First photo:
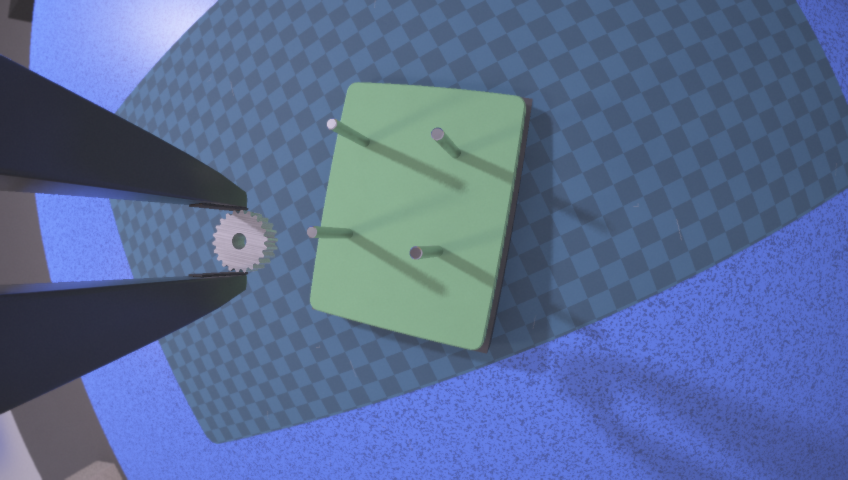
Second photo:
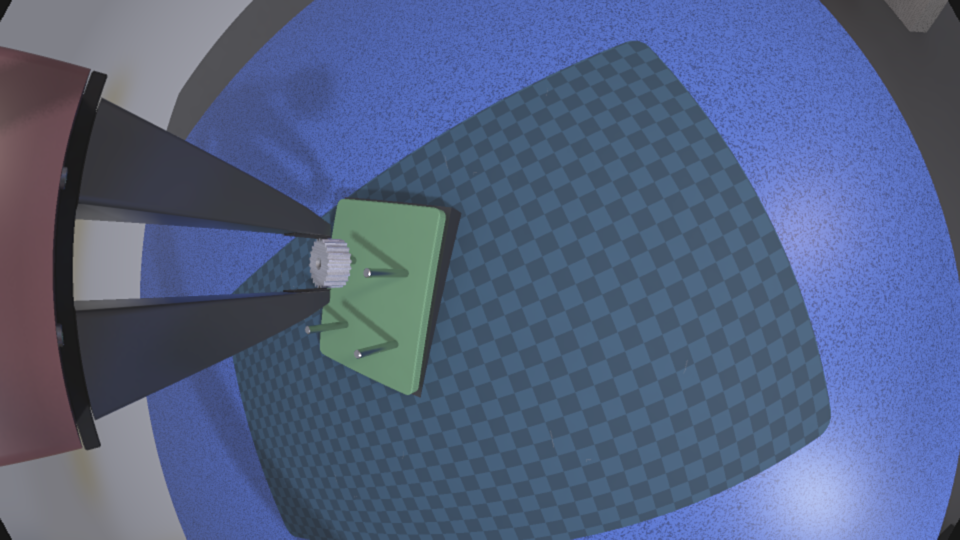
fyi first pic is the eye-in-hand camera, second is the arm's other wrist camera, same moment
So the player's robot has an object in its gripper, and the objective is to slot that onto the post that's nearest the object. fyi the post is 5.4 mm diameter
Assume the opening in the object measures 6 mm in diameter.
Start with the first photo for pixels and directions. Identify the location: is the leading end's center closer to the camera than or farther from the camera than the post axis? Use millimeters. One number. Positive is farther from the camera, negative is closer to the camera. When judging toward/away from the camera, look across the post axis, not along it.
10
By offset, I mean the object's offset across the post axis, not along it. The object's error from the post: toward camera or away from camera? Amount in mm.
Away from camera, 10 mm.
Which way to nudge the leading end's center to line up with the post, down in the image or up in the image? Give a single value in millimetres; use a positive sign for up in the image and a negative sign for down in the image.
5
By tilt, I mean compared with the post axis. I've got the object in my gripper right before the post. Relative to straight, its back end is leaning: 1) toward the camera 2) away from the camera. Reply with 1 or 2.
1
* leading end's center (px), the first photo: x=251, y=241
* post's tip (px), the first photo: x=311, y=231
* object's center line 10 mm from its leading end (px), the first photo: x=240, y=241
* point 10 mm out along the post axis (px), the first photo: x=299, y=231
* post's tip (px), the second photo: x=366, y=272
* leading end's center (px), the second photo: x=340, y=263
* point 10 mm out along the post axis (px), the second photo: x=353, y=272
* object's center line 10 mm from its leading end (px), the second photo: x=321, y=263
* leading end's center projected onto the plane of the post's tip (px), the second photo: x=379, y=265
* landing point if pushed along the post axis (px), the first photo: x=292, y=241
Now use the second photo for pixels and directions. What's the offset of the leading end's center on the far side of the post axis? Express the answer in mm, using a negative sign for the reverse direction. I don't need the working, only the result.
-10
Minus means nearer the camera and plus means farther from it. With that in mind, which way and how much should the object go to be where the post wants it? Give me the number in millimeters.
+10 mm
